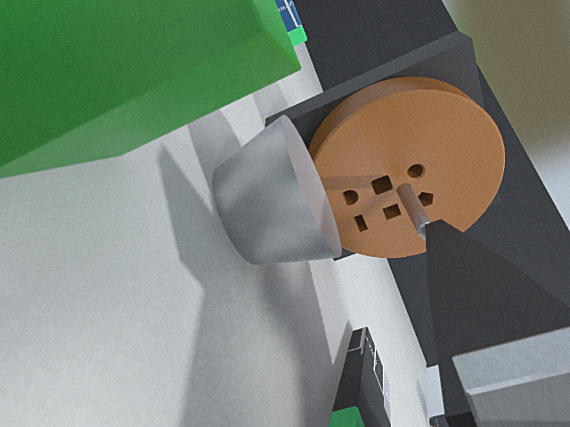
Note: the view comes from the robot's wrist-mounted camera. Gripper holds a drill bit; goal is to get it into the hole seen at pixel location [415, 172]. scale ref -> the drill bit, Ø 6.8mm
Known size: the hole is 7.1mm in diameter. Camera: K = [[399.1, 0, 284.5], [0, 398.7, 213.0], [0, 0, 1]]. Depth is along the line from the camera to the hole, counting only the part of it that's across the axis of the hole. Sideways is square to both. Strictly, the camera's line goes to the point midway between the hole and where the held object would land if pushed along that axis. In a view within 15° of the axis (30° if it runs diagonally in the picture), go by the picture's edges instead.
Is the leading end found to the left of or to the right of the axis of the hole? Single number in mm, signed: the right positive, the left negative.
-7.8
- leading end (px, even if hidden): (403, 188)
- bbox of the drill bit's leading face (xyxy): [397, 183, 409, 193]
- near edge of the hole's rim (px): (412, 166)
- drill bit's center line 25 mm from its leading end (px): (422, 223)
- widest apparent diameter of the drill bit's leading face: 13 px
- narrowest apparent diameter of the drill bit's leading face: 10 px
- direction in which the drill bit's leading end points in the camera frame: [-0.06, -0.59, 0.80]
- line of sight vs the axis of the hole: 35°
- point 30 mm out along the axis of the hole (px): (438, 210)
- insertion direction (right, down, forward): [-0.03, -0.58, 0.81]
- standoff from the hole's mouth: 7.2 mm
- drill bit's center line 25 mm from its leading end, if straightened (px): (420, 222)
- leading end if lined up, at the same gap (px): (420, 180)
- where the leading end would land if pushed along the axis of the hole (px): (399, 180)
